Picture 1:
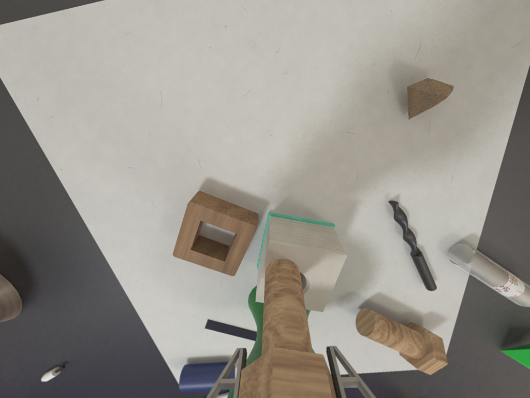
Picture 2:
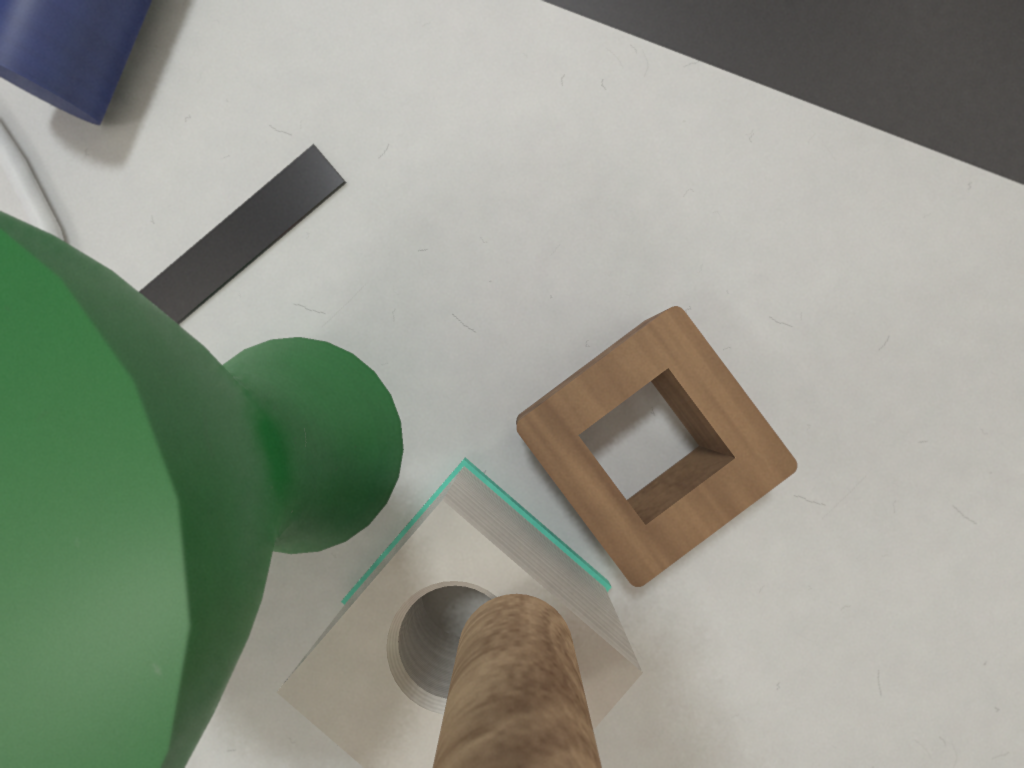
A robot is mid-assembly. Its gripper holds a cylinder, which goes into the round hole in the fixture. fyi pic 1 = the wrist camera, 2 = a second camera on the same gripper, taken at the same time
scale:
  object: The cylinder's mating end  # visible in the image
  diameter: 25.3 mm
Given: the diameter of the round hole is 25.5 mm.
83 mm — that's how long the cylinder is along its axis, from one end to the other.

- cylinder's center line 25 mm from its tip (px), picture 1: (284, 301)
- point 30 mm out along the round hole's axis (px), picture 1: (293, 321)
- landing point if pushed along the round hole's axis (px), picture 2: (515, 650)
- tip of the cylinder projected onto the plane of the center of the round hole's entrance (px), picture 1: (282, 272)
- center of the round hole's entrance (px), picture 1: (290, 284)
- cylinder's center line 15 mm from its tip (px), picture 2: (516, 705)
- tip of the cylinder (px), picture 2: (515, 651)
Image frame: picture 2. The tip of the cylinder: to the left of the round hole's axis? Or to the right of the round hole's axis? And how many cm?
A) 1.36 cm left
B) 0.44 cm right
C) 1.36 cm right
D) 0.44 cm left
C
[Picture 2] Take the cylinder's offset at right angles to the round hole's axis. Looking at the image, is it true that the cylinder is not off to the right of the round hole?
No
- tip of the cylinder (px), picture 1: (282, 272)
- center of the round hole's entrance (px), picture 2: (453, 648)
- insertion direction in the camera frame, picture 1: [0.02, -0.41, 0.91]
